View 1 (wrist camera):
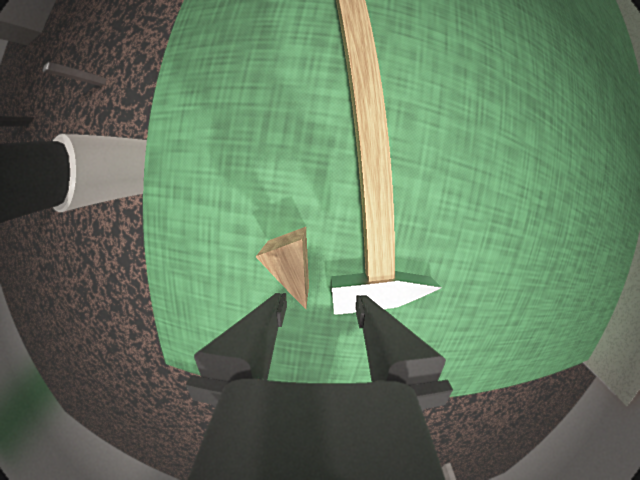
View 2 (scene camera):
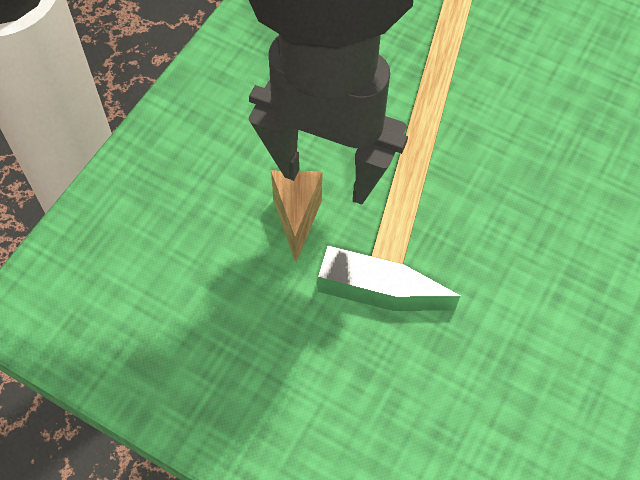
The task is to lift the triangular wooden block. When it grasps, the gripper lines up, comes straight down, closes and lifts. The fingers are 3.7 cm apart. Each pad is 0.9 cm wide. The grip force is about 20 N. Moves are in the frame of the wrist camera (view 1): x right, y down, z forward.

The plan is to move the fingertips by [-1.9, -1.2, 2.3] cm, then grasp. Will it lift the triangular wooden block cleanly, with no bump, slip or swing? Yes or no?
No

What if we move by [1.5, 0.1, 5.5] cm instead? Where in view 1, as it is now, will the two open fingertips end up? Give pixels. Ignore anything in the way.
[315, 284] and [363, 284]

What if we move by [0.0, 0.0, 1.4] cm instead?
[289, 294] and [351, 295]

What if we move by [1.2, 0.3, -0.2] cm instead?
[309, 306] and [377, 306]

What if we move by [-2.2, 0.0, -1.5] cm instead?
[239, 305] and [313, 309]
